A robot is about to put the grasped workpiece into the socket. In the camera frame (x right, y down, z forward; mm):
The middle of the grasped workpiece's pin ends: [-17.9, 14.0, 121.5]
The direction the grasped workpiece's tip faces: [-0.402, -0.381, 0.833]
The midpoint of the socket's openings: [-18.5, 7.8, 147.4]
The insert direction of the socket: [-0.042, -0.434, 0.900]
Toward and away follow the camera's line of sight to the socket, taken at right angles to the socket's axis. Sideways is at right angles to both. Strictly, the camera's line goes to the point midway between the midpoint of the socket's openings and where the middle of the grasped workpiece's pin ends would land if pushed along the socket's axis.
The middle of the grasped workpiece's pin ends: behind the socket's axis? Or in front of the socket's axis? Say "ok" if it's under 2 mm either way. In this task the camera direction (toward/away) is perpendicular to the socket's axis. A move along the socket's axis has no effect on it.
in front

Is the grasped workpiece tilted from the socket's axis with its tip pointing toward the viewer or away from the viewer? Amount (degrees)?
away, 5.4°

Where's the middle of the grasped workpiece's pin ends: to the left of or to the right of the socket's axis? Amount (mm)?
left, 1.6 mm

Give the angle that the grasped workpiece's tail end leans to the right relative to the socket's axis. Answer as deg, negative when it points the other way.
20.7
